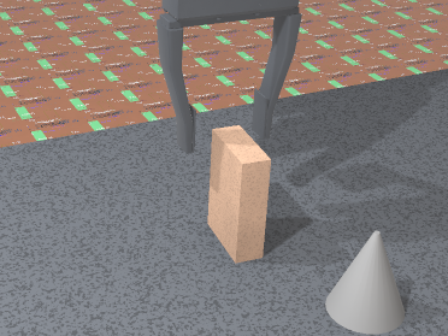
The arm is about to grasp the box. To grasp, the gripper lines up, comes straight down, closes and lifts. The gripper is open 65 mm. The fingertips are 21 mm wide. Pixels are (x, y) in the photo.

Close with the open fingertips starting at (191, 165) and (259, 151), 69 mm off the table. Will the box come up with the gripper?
Yes
